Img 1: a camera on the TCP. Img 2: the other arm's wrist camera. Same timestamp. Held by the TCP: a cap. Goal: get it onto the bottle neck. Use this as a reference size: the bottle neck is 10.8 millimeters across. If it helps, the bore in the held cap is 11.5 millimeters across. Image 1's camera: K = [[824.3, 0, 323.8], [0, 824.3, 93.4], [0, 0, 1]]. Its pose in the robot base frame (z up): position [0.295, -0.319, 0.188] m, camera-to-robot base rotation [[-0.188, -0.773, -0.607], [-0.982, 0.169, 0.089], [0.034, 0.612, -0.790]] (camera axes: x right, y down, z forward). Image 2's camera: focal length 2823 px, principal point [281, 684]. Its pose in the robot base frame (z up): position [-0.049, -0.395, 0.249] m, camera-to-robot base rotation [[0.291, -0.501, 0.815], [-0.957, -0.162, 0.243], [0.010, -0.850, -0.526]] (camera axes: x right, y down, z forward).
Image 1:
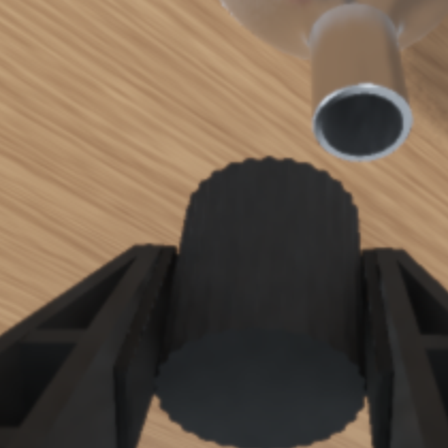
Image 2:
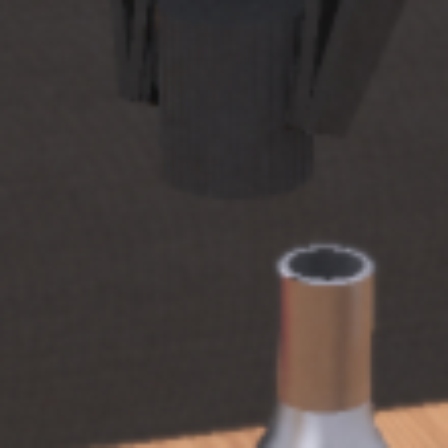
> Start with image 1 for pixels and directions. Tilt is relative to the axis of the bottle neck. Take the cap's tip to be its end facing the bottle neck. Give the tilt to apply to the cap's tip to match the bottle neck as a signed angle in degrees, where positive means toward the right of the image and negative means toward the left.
-2°
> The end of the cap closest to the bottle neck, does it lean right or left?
It leans right.
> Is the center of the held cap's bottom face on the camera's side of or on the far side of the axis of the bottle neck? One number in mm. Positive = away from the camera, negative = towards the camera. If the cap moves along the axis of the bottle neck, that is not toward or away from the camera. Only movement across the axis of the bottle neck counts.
3.2
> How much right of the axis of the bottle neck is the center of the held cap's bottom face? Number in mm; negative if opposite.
-9.7
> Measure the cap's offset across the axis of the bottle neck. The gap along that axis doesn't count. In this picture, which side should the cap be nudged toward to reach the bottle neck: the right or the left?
It should be nudged toward the right.
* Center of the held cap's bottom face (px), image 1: [272, 221]
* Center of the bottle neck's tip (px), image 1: [362, 125]
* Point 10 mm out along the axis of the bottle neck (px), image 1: [369, 191]
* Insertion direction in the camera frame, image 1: [-0.03, -0.61, 0.79]
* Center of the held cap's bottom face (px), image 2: [237, 172]
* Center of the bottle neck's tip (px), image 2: [326, 264]
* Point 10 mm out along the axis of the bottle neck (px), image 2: [327, 181]
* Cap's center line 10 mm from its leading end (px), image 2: [235, 86]
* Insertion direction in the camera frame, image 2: [-0.01, 0.85, 0.53]
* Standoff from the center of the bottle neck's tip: 10.4 mm
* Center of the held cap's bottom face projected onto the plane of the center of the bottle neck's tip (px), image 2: [237, 258]
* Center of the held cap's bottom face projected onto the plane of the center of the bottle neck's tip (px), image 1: [274, 151]
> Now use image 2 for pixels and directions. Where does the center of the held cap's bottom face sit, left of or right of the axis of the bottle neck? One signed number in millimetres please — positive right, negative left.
-10.1
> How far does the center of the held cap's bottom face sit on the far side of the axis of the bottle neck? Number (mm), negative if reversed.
1.4
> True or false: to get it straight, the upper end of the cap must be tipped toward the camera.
True
